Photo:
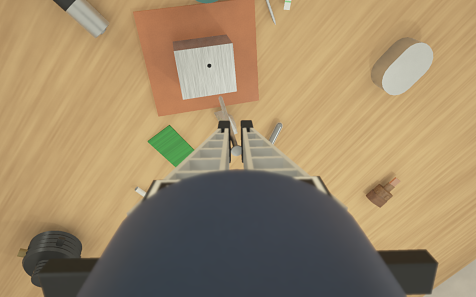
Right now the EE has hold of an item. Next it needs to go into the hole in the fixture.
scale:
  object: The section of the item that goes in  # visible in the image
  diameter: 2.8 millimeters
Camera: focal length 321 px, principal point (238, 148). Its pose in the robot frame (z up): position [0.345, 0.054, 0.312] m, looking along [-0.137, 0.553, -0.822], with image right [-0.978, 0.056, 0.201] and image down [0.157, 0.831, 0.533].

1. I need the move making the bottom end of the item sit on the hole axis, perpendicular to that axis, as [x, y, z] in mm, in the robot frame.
[-1.1, 0.0, 0.0]
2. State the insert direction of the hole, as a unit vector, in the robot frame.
[0.00, 0.00, -1.00]
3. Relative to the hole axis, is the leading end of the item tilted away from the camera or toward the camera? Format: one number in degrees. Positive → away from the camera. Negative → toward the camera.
1
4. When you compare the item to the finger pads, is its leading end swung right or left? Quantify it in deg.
left, 9°
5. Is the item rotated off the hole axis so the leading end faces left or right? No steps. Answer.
right
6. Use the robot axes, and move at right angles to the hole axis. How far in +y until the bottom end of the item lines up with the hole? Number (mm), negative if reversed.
0
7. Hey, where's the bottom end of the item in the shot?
(219, 95)
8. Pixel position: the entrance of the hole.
(209, 65)
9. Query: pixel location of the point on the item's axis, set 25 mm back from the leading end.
(224, 110)
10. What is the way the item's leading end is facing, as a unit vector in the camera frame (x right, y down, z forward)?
[-0.17, -0.53, 0.83]
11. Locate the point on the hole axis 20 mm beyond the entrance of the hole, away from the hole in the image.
(212, 73)
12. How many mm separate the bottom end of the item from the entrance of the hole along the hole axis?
Unclear from this far: roughly 49 to 80 mm. A closer look would help.
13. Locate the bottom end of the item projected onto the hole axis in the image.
(221, 95)
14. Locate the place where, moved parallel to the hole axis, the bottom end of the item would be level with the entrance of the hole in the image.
(208, 65)
